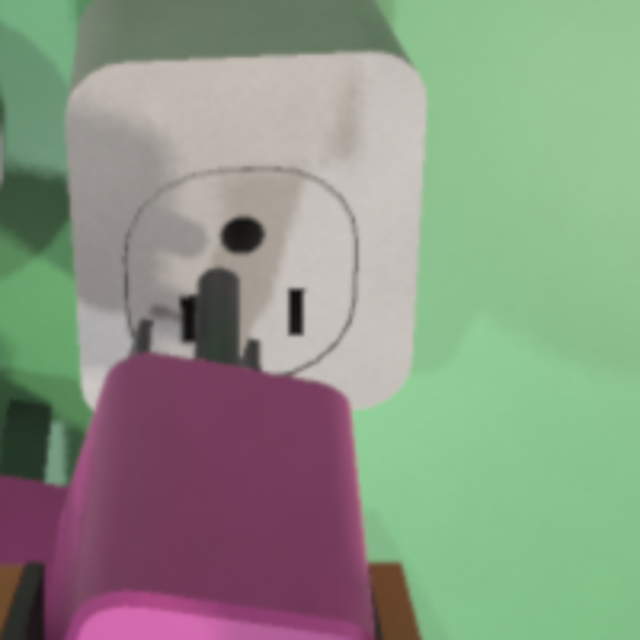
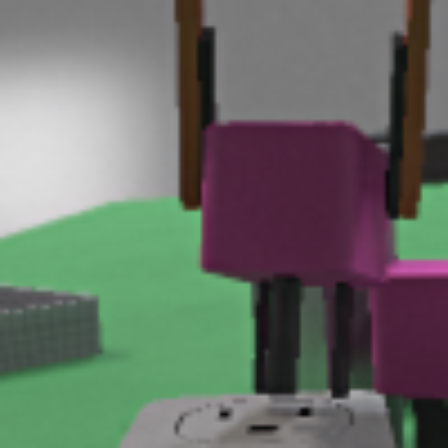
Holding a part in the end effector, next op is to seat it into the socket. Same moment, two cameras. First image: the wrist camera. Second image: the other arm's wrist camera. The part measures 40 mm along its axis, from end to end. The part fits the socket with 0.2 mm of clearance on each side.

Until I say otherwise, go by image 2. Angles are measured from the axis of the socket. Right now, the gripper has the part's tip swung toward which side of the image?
Left
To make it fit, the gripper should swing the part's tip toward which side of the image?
Right
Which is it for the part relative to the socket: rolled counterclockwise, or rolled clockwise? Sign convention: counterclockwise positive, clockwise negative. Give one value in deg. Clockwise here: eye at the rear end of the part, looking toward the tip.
-15
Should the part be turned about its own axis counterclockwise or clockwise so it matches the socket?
counterclockwise
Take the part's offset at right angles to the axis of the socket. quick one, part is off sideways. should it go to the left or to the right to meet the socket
to the left
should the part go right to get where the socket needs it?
no
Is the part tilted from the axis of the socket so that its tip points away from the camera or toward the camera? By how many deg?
11 degrees toward
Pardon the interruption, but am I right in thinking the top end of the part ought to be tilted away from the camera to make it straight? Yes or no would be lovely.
No
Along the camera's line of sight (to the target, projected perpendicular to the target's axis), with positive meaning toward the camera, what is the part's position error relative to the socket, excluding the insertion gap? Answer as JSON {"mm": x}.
{"mm": -2}
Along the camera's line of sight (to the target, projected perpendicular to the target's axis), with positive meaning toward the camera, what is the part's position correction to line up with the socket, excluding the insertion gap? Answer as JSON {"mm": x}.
{"mm": 2}
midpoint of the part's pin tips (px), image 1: (205, 315)
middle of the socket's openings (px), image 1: (242, 278)
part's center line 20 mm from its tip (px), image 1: (199, 480)
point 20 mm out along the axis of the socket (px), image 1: (261, 405)
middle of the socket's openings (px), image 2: (263, 420)
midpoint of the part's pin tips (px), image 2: (292, 396)
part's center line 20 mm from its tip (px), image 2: (297, 267)
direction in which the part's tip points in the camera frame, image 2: [-0.04, 0.99, 0.13]
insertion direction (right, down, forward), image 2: [0.08, 0.95, 0.31]
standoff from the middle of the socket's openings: 3 mm
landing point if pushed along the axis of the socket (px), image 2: (293, 415)
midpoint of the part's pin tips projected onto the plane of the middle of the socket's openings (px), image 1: (203, 297)
